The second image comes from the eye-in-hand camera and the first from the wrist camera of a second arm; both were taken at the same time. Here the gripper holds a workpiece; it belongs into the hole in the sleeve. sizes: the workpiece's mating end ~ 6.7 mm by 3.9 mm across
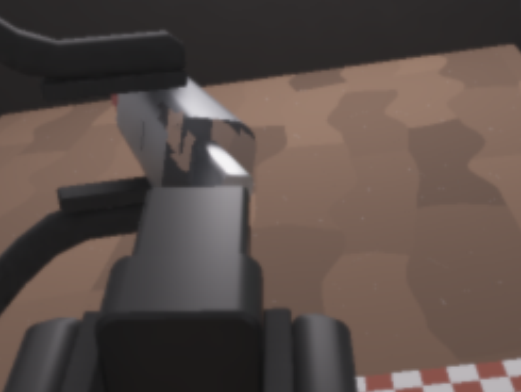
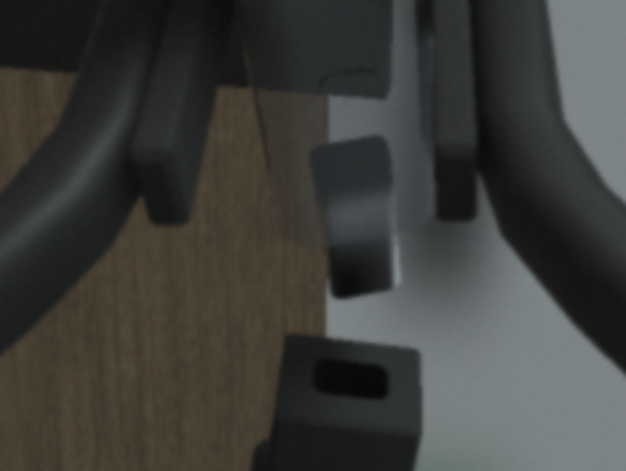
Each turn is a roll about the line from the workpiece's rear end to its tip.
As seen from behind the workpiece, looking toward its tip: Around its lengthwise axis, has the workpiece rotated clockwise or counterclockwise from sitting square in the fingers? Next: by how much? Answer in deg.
counterclockwise, 12 deg
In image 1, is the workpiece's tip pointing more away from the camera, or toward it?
toward
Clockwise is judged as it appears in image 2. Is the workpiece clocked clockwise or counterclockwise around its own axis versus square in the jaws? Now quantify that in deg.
counterclockwise, 12 deg
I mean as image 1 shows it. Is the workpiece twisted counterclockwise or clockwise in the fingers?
clockwise
